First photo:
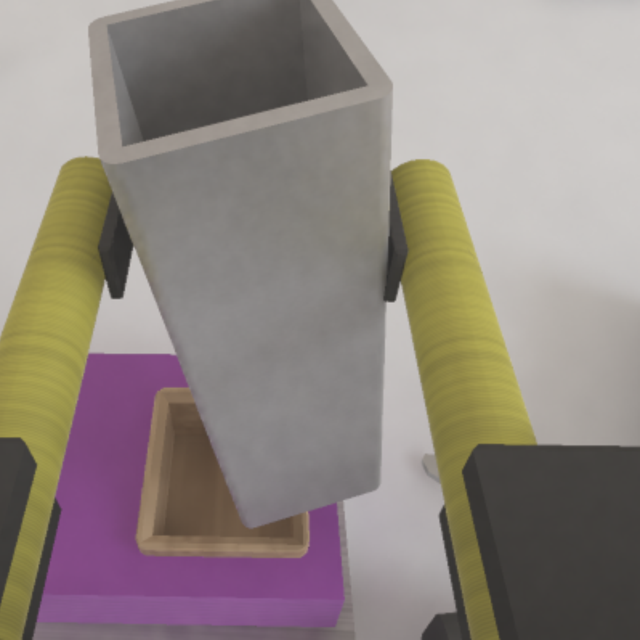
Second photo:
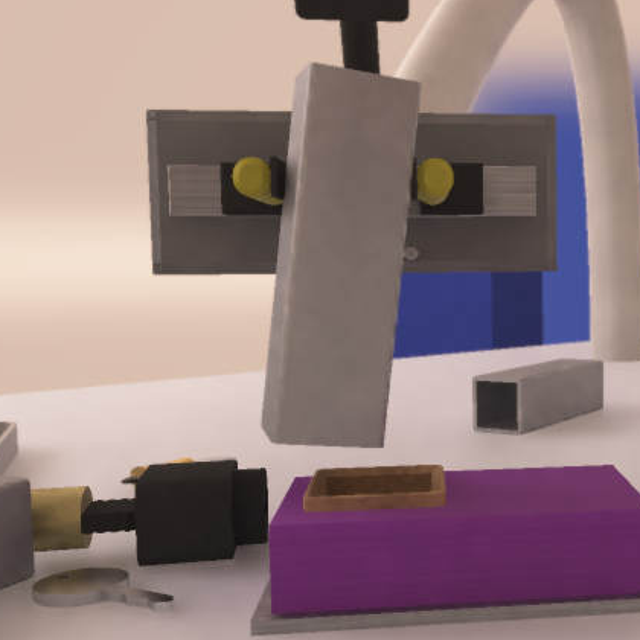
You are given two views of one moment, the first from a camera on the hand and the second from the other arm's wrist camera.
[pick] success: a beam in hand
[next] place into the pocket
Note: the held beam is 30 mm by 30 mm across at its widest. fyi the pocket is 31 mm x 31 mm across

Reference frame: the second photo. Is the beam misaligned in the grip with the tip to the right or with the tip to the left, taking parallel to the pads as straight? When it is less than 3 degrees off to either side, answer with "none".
left
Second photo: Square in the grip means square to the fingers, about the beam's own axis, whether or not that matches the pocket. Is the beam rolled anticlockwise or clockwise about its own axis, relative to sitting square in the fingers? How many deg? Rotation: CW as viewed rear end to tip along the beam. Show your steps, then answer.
Across its tip, its midline runs from (265, 433) to (373, 438)
Square in the fingers, that would run from (265, 431) to (374, 441)
So it's rolled about 14° anticlockwise
Answer: 14 degrees anticlockwise
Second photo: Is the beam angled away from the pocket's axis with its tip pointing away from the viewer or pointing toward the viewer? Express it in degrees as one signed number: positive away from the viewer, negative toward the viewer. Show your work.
If it were straight, the beam would be seen about 80° from end-on
It's seen about 80° from end-on
Its rear end leans 80 - 80 = 0°
Answer: 0
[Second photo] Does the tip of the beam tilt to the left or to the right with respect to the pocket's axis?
left
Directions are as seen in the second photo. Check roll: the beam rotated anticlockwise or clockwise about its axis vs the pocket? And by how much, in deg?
14 degrees anticlockwise
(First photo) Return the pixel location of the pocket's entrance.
(225, 461)
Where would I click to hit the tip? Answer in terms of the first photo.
(293, 439)
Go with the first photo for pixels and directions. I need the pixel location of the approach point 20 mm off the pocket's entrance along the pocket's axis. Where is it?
(222, 421)
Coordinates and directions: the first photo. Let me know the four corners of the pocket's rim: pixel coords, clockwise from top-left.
(167, 398), (289, 400), (293, 534), (151, 532)
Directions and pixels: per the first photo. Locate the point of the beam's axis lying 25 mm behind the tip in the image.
(283, 382)
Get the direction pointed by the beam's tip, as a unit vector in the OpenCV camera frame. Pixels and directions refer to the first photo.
[0.13, 0.72, 0.68]
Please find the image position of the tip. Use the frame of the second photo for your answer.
(320, 436)
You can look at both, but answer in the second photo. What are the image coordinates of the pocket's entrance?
(377, 479)
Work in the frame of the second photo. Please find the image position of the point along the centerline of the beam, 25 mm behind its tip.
(329, 348)
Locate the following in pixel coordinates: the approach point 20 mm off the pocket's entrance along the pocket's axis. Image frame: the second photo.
(376, 409)
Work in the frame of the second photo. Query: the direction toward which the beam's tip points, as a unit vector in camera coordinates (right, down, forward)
[-0.11, 0.99, 0.05]
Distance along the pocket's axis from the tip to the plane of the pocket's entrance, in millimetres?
12.9 mm
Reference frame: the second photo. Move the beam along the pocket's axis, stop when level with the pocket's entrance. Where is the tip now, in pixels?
(322, 481)
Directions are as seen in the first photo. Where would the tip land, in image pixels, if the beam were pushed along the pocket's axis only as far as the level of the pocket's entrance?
(291, 464)
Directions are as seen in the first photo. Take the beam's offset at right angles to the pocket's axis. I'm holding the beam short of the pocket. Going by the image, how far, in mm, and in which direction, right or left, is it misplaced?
15.5 mm, right
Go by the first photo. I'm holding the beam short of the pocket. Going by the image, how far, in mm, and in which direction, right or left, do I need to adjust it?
15.5 mm, left
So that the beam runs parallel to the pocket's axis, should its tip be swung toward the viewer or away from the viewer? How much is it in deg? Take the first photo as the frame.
1 degree toward
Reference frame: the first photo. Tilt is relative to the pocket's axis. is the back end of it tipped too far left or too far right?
left
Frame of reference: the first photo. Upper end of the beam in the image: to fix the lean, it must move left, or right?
right
